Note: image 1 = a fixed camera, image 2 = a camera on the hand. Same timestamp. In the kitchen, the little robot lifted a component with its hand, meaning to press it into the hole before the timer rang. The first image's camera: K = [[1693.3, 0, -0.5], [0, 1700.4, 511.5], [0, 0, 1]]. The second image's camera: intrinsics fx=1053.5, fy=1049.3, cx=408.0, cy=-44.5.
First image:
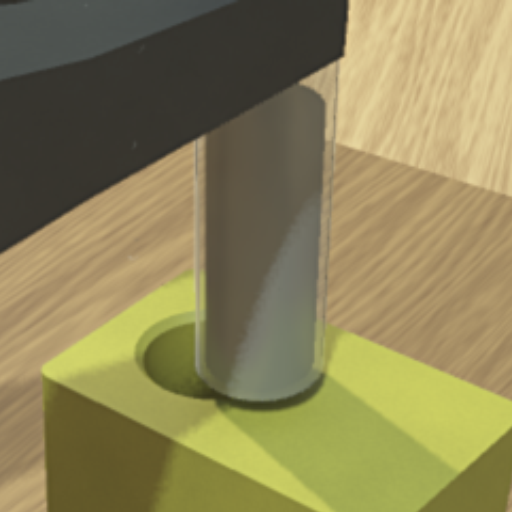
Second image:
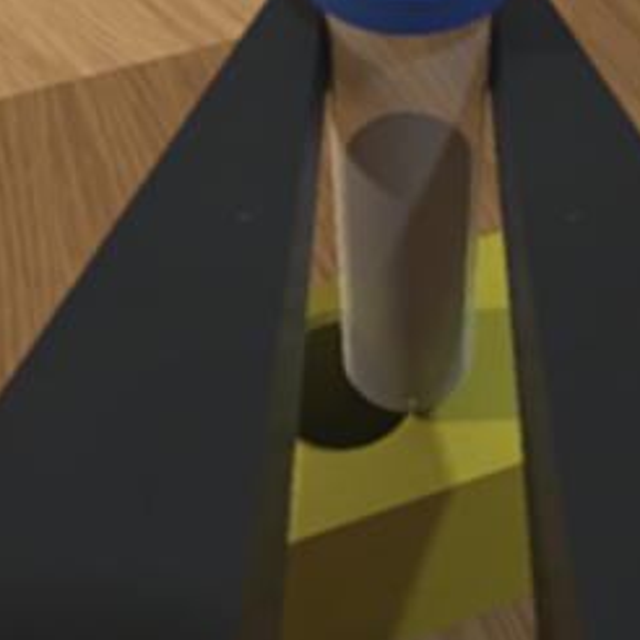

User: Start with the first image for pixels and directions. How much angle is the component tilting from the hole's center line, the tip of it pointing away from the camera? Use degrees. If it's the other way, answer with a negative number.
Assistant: 1

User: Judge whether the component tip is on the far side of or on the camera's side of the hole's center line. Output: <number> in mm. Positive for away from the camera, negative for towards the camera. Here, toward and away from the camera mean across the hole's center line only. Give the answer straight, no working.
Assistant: -8

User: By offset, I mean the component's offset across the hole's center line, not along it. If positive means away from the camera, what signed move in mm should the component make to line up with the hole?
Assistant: +8 mm
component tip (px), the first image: (259, 366)
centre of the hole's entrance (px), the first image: (213, 353)
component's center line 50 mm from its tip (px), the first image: (265, 114)
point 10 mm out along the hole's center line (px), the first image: (215, 307)
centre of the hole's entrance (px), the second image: (345, 376)
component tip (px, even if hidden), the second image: (408, 355)
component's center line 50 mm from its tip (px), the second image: (408, 162)
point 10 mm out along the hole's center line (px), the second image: (343, 341)
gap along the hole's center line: 3 mm
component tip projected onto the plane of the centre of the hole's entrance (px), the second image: (408, 365)
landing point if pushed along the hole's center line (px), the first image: (258, 380)
